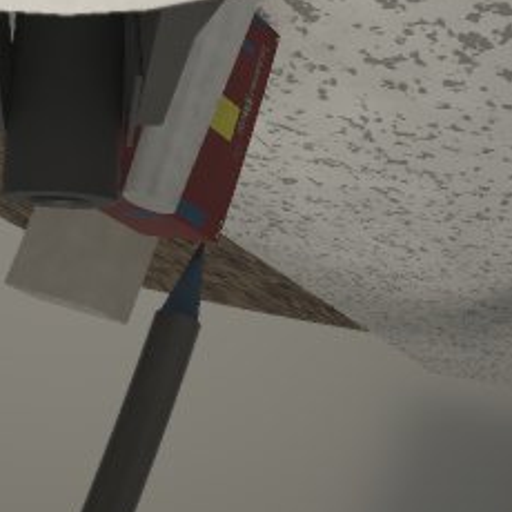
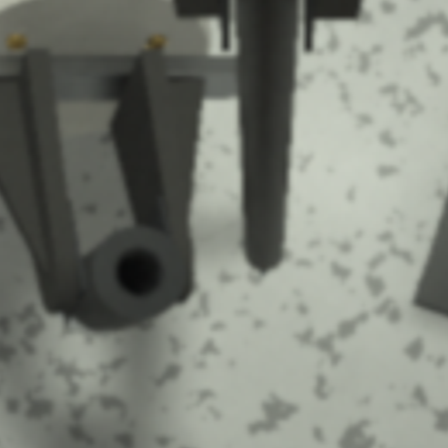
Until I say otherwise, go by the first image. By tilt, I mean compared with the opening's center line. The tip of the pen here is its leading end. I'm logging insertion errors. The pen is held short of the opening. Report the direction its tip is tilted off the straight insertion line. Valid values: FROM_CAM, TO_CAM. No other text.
FROM_CAM

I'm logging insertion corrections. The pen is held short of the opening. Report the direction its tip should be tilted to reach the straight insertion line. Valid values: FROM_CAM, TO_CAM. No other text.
TO_CAM

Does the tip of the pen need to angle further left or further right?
Further left

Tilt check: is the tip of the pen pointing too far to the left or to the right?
right

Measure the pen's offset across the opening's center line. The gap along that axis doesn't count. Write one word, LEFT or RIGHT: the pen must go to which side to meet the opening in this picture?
LEFT

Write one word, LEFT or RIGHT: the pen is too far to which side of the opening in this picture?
RIGHT

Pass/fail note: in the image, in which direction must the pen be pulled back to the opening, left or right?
Left

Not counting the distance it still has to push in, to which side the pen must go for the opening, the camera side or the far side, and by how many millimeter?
To the camera side, 5.1 mm.

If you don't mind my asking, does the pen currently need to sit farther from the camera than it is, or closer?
closer

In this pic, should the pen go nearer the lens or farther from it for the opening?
Nearer
